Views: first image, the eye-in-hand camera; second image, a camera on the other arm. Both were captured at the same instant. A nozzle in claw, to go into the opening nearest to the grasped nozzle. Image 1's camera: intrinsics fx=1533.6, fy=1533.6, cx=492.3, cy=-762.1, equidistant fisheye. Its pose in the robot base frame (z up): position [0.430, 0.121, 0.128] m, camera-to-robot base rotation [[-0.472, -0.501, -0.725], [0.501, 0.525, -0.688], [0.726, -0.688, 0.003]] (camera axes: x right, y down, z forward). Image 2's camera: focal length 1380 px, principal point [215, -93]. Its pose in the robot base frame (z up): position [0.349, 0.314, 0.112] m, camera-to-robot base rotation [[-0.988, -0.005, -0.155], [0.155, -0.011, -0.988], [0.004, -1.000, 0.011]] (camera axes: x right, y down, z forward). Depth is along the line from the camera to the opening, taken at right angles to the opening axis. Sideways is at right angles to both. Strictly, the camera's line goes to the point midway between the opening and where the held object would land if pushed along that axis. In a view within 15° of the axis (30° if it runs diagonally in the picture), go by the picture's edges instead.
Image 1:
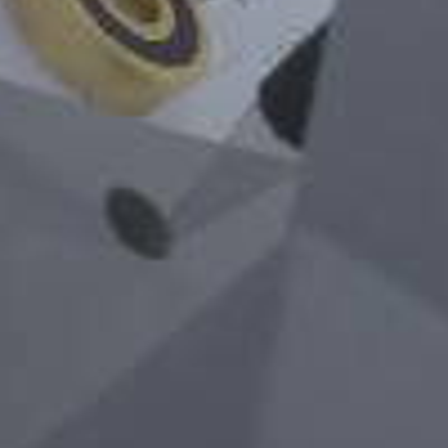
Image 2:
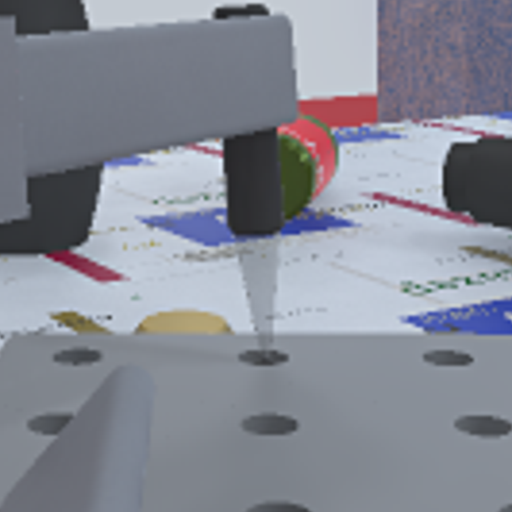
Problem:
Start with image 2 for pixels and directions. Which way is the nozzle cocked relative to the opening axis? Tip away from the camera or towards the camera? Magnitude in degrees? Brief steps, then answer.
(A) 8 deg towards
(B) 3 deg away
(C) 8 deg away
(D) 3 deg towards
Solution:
If it were straight, the nozzle would be seen about 73° from end-on
It's seen about 76° from end-on
Its rear end leans 76 - 73 = 3° away from the camera, so its tip points towards the camera
Answer: D
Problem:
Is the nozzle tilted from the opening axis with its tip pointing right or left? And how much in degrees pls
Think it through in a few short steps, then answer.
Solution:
Tip at [266, 358]
50 mm back along its center line: [245, 82]
If it were straight, that would be at [267, 82]
The difference has a component of 21.5 px left
At about 5.47 px/mm, that's 21.5 / 5.47 = 3.9 mm
Its rear end leans asin(3.9 / 50) = 4° that way, so its tip points right
Answer: Right, 4 deg
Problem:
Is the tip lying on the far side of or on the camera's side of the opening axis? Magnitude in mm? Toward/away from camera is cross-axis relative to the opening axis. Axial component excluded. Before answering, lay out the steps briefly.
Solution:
Image 2: tip at [266, 358], opening at [262, 357]
Image 1: tip at [156, 245], opening at [139, 223]
Let g be the gap along the axis, d the offset away from image 2's camera, and s the offset to the right in image 2
s ≈ 0.6 mm
In image 2 it looks -0.2 mm out along the axis: 0.95 g + 0.3 d = -0.2
In image 1 it looks 2.9 mm across the axis (down is positive): -0.82 d + 0.57 s = 2.9
Solving: g = 0.8 mm, d = -3.1 mm
Answer: Camera's side, 3.1 mm
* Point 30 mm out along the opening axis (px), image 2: [263, 193]
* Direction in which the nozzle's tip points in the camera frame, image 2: [0.07, 1.00, -0.07]
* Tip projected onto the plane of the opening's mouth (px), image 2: [266, 362]
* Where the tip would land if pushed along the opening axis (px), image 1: [151, 248]
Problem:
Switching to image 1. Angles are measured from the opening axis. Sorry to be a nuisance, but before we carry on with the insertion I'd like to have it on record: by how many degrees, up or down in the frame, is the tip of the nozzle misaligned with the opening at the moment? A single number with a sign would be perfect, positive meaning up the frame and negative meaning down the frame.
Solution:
-5°
